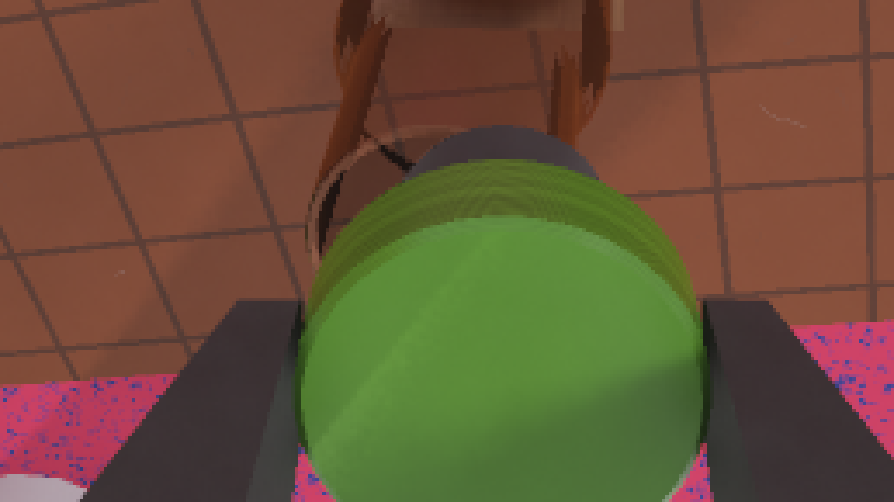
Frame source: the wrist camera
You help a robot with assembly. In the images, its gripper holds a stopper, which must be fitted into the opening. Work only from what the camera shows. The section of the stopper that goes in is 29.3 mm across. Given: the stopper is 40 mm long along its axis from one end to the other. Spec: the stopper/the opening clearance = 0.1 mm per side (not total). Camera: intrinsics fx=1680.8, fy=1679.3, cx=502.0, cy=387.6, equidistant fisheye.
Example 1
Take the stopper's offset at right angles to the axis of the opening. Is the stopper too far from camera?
No
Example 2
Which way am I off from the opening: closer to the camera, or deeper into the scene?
Closer to the camera.
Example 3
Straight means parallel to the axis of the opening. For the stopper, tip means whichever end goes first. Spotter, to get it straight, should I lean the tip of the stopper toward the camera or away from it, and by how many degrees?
Toward the camera, 5.1°
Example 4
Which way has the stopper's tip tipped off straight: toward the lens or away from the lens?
Away from the lens, by 5.1°.
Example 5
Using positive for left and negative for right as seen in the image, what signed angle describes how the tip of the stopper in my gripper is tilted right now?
2.8°
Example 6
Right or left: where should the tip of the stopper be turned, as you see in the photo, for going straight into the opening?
right
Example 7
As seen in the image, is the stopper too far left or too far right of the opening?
Too far right
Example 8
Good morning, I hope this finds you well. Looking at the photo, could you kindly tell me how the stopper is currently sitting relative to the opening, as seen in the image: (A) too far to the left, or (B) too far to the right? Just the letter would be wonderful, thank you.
B
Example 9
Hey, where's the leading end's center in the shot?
(502, 225)
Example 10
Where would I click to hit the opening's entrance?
(437, 244)
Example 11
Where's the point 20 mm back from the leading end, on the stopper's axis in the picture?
(502, 308)
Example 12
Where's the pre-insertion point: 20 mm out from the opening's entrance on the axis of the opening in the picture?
(420, 339)
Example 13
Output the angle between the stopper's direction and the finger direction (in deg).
0.0
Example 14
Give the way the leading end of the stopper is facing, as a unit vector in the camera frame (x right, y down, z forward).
[0.00, -0.53, 0.85]
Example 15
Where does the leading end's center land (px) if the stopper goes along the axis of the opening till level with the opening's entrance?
(503, 212)
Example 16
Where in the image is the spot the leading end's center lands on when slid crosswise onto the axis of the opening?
(434, 257)
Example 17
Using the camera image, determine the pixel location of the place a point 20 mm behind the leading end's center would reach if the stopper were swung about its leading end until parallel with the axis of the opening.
(491, 321)
